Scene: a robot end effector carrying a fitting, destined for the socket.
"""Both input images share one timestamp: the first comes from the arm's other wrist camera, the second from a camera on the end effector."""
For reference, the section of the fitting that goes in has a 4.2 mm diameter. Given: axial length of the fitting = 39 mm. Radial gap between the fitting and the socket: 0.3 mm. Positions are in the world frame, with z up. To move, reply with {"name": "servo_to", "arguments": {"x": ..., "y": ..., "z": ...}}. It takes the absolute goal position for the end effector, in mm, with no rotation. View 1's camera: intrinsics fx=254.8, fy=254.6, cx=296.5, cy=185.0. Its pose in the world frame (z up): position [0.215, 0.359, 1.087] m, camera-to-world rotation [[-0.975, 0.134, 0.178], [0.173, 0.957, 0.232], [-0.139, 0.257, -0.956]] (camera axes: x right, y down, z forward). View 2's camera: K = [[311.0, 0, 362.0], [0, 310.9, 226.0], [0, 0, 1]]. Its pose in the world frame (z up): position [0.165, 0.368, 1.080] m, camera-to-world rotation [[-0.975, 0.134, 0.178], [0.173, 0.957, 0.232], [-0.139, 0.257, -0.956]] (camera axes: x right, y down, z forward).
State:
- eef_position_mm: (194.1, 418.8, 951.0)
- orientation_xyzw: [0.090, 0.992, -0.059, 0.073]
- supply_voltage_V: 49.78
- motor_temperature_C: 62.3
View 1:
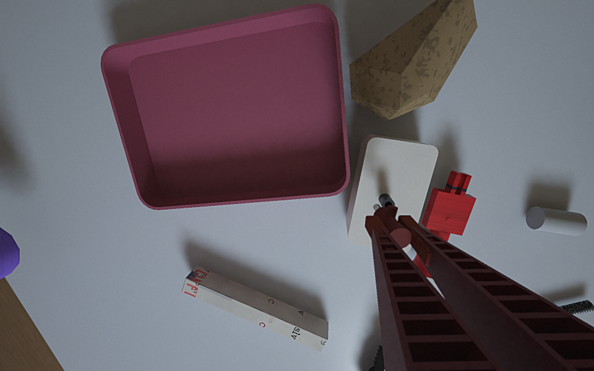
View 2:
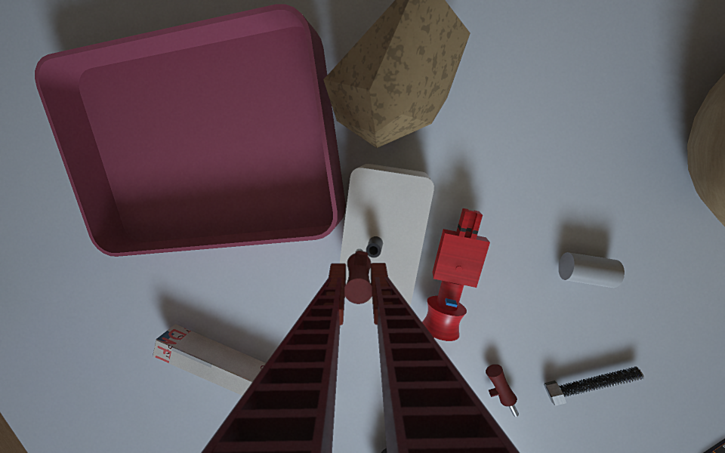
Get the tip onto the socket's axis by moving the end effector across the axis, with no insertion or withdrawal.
{"name": "servo_to", "arguments": {"x": 186.7, "y": 419.0, "z": 951.0}}
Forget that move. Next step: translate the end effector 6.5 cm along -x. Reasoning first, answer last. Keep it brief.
Now at (194.1, 418.8, 951.0)
Move by (-65.0, 0.0, 0.0)
x: 194.1 - 65.0 = 129.1
y: 418.8 + 0.0 = 418.8
z: 951.0 + 0.0 = 951.0
Final answer: {"name": "servo_to", "arguments": {"x": 129.1, "y": 418.8, "z": 951.0}}
